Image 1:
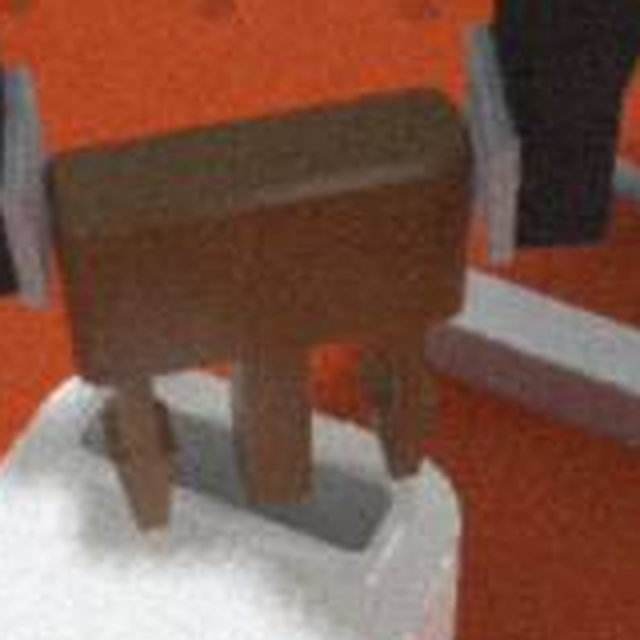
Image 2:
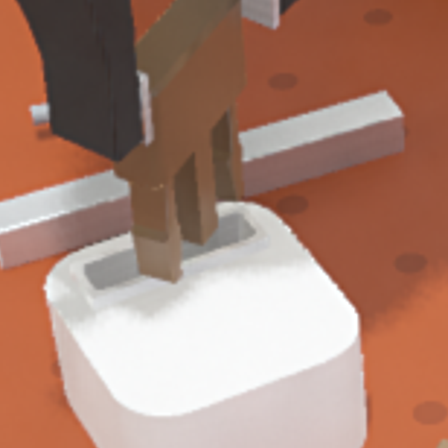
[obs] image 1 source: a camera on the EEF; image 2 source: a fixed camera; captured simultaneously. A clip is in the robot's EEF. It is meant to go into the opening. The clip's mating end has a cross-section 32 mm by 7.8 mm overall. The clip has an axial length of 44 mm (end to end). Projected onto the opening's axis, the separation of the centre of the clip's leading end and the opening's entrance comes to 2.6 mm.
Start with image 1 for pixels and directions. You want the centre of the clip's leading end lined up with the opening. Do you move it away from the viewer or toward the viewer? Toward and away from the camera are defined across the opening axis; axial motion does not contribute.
away
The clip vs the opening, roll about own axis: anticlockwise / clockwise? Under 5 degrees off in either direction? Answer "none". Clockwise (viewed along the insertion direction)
anticlockwise
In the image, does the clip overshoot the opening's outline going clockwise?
No.
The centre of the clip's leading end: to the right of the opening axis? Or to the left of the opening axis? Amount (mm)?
right, 3.9 mm
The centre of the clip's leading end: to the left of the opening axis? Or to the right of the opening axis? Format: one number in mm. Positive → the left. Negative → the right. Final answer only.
-3.9
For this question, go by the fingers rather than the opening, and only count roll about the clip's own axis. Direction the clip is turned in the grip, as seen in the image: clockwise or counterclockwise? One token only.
counterclockwise
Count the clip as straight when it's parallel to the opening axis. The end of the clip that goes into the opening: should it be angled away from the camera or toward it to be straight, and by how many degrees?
Toward the camera, 2°
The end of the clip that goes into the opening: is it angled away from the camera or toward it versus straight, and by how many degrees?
Away from the camera, 2°
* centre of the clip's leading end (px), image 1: x=272, y=472
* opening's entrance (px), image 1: x=233, y=468
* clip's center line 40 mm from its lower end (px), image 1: x=259, y=189
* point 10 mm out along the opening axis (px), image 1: x=229, y=404
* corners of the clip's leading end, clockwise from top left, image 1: x=124, y=470, x=400, y=414, x=421, y=475, x=138, y=533
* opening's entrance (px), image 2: x=169, y=250
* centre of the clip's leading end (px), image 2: x=192, y=233
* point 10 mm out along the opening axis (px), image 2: x=163, y=207
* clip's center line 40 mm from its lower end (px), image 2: x=174, y=55
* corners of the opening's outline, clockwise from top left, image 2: x=78, y=266, x=239, y=210, x=258, y=235, x=96, y=292
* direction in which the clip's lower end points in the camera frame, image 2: [-0.01, 0.73, 0.69]
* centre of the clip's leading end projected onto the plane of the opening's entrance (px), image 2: x=194, y=244
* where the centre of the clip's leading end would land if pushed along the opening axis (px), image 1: x=273, y=488
